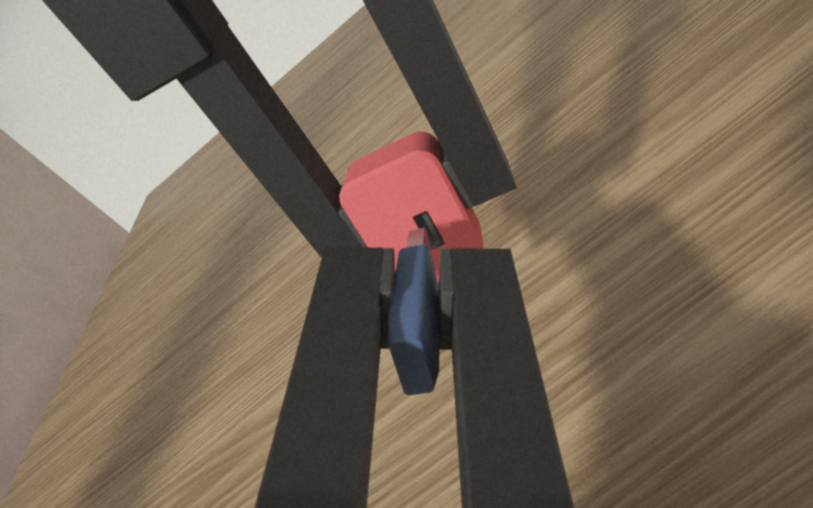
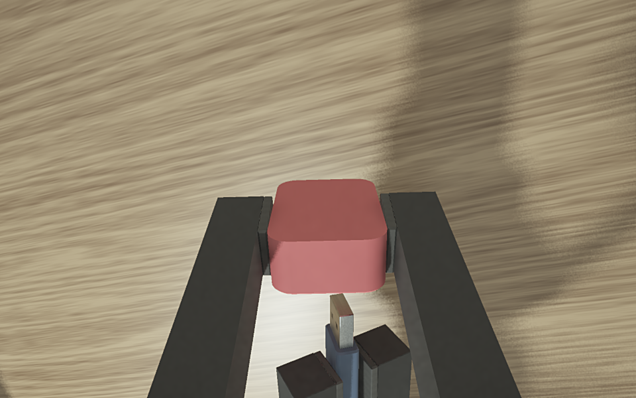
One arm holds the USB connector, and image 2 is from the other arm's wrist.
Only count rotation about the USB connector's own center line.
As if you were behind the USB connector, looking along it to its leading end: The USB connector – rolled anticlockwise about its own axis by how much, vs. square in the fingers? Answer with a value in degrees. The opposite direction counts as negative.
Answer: 14.1
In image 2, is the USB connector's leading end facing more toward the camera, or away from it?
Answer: Toward
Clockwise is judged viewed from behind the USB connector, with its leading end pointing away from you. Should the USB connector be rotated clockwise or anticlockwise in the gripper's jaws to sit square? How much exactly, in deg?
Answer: Clockwise, 14.1°
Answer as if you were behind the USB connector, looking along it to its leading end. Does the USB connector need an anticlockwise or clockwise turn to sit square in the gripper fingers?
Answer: Clockwise
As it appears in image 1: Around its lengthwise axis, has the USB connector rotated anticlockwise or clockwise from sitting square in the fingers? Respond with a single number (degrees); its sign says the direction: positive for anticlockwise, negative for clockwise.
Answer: 14.1
